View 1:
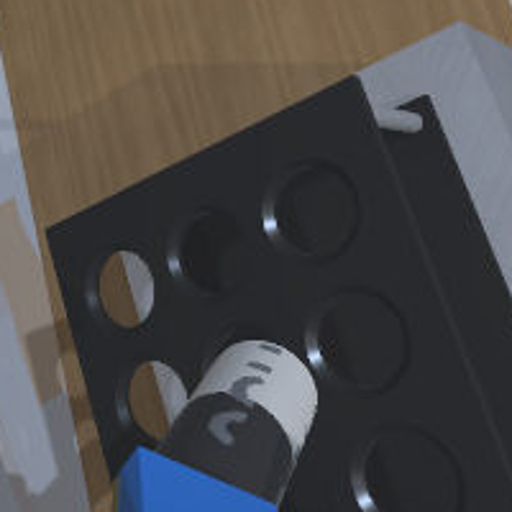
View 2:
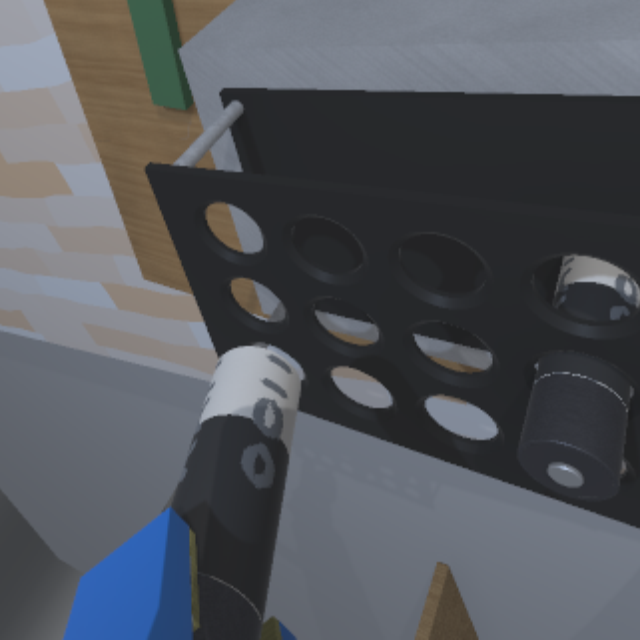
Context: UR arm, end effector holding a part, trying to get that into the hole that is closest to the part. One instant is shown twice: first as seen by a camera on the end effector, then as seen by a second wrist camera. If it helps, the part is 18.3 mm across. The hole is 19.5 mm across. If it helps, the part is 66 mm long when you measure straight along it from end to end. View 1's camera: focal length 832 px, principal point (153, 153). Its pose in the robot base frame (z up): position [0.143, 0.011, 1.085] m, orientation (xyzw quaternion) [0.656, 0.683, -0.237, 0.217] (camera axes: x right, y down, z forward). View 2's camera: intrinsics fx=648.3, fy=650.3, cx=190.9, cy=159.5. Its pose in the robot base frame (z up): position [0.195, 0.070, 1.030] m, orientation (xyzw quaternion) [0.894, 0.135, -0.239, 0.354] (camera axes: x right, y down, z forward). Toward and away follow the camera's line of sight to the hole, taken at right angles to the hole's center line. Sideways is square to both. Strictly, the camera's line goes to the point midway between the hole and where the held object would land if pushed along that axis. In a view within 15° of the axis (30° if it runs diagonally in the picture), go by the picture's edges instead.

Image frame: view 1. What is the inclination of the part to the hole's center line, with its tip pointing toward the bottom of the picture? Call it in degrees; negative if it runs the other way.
-20

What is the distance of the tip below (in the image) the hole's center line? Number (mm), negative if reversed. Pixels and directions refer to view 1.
+2.7

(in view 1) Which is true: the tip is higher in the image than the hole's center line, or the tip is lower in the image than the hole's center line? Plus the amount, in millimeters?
2.7 mm lower

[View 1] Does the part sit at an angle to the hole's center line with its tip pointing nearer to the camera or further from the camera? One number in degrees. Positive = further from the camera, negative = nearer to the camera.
+8

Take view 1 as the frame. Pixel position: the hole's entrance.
(355, 341)

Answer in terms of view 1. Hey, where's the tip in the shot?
(262, 390)

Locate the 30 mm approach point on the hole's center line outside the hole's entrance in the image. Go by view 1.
(286, 364)

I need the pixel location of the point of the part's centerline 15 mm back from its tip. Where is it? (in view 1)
(238, 437)

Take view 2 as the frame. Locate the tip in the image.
(257, 378)

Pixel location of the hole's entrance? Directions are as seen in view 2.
(323, 250)

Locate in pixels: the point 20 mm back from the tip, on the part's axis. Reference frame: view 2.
(238, 457)

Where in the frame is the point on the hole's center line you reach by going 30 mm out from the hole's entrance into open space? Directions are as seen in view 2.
(271, 338)

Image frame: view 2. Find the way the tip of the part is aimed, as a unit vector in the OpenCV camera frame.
[0.27, -0.44, 0.86]

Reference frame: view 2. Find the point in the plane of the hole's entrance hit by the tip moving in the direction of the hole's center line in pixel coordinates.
(332, 250)

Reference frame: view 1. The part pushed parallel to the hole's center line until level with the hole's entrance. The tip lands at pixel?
(363, 353)

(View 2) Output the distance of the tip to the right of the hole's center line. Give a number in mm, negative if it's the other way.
+1.9
